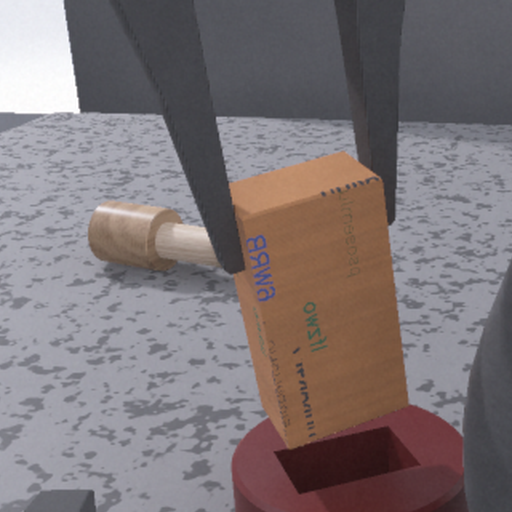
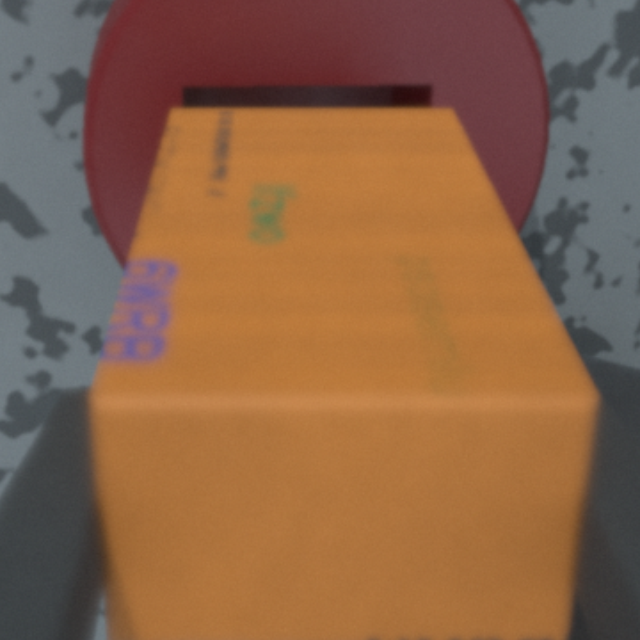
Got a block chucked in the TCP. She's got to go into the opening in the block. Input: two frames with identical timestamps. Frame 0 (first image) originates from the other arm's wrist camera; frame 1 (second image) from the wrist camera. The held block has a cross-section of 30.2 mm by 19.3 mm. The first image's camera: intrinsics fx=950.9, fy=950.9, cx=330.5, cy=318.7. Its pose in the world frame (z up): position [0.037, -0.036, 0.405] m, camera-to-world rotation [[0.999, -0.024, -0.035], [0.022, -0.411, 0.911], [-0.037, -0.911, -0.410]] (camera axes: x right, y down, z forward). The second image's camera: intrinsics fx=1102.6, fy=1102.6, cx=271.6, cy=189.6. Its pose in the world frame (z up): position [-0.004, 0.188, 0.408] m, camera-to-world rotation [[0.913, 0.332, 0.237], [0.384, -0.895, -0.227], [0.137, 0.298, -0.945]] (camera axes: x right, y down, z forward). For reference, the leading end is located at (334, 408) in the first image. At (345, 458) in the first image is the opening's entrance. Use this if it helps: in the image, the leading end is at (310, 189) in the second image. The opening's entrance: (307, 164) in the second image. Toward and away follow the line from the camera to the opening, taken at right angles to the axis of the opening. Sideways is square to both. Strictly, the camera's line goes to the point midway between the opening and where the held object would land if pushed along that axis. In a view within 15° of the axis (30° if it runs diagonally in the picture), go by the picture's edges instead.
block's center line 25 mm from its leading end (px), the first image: (319, 318)
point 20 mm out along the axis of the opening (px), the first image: (343, 385)
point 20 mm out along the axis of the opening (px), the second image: (338, 216)
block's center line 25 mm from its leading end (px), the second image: (319, 291)
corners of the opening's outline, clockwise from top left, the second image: (182, 86), (433, 84), (423, 237), (182, 243)
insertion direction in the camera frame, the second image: [-0.14, -0.30, 0.94]
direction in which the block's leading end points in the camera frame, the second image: [0.00, -0.37, 0.93]
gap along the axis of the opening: 13.9 mm
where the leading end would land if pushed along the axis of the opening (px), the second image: (291, 156)
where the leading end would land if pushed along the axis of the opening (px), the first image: (336, 457)
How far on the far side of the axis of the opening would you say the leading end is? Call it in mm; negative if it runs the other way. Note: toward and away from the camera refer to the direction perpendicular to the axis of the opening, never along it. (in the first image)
0.4
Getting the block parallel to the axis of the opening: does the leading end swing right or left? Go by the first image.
left
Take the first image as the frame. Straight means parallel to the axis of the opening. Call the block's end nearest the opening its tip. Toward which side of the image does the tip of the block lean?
Right
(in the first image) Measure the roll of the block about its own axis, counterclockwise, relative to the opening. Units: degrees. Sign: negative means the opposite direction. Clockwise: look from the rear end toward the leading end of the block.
2
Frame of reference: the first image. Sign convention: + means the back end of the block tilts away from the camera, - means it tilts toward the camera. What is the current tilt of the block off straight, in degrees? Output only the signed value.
-7
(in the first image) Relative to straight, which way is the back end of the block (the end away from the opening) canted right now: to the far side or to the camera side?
Camera side
